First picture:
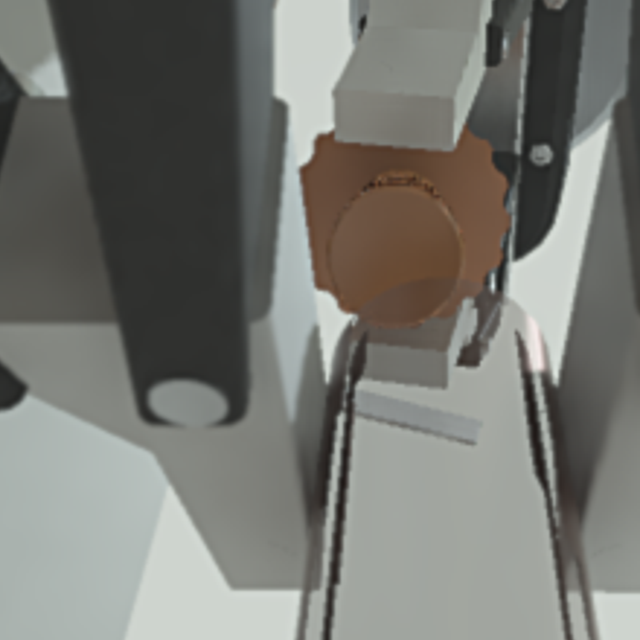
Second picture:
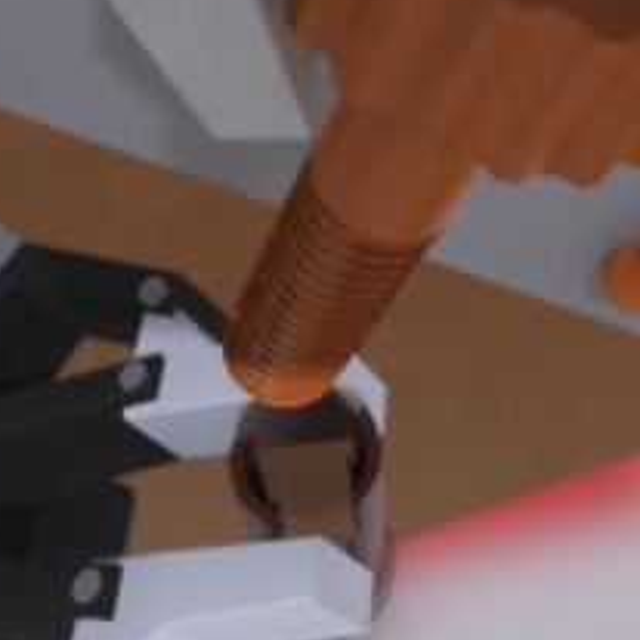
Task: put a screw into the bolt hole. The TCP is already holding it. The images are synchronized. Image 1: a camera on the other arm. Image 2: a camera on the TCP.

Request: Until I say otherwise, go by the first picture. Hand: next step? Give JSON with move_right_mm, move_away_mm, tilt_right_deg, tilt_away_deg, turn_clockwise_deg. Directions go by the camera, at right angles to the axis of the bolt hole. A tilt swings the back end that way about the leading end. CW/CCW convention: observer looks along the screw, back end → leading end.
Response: {"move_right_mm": 4.7, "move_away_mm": 1.8, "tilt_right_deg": 1, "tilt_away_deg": -19, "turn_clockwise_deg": 0}

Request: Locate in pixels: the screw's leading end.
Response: (395, 258)

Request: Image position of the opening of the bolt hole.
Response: (440, 379)

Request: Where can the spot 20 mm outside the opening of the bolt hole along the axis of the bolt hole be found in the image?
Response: (438, 284)

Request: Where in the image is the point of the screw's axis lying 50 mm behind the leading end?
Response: (399, 225)

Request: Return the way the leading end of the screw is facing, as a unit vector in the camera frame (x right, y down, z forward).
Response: [0.00, 0.36, -0.93]

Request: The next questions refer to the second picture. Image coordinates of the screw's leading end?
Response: (282, 350)

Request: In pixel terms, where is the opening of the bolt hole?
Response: (305, 453)

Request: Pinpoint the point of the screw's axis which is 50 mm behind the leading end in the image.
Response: (415, 125)

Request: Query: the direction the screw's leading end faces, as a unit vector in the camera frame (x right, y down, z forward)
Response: [-0.39, 0.57, 0.72]

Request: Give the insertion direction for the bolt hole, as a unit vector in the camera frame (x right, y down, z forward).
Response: [-0.06, 0.61, 0.79]

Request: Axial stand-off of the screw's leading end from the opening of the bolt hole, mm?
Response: 22 mm

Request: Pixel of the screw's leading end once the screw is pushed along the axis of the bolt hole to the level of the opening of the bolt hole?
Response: (296, 420)

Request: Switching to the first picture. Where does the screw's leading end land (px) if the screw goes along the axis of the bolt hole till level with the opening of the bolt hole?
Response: (391, 362)

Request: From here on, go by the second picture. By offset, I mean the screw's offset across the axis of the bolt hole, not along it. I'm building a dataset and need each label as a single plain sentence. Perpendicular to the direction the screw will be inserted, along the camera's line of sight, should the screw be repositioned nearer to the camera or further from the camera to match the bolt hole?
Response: It should be repositioned nearer to the camera.
